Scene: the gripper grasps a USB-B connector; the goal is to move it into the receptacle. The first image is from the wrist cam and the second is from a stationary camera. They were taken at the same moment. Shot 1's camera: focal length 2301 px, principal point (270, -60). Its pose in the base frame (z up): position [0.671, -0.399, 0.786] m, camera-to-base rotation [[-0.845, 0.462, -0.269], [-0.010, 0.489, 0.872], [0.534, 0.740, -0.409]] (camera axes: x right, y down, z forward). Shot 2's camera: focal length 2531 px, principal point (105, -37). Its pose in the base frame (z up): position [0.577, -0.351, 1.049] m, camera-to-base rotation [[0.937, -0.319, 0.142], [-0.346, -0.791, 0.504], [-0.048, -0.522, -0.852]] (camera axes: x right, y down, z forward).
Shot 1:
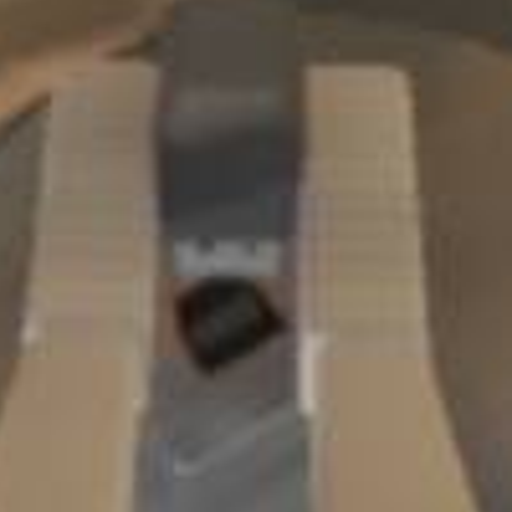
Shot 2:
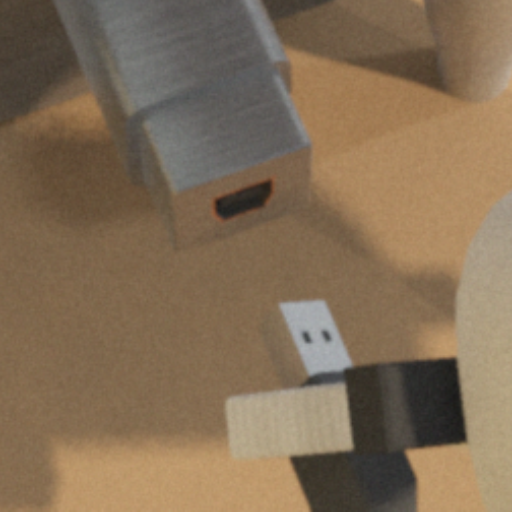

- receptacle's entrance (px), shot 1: (223, 317)
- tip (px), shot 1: (228, 233)
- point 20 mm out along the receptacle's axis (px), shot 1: (222, 232)
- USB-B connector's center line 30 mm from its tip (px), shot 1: (231, 70)
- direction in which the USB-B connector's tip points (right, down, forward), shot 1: [-0.02, 0.50, 0.87]
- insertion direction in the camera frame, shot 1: [-0.01, 0.49, 0.87]
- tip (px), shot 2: (287, 314)
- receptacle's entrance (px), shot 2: (243, 200)
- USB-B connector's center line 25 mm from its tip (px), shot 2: (356, 477)
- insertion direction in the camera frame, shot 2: [-0.35, -0.79, 0.50]
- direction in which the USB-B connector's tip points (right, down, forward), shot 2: [-0.33, -0.80, 0.51]
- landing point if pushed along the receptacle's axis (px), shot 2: (238, 203)
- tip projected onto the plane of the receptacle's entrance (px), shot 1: (229, 310)

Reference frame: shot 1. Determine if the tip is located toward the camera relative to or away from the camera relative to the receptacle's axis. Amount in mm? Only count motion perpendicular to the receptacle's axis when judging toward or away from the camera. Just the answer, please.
away, 0.6 mm

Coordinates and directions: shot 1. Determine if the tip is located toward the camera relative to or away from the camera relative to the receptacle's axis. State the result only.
away

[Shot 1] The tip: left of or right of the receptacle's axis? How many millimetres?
right, 0.5 mm

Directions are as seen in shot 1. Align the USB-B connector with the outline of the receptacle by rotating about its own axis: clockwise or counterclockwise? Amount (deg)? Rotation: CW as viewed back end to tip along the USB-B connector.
counterclockwise, 32.9°

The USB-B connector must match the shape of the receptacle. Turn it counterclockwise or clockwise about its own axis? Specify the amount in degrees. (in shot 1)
counterclockwise, 32.9°

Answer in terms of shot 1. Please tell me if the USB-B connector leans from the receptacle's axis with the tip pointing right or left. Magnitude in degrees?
left, 0.8°

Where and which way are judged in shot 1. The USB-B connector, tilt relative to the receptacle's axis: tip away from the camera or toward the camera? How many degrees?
toward, 0.6°
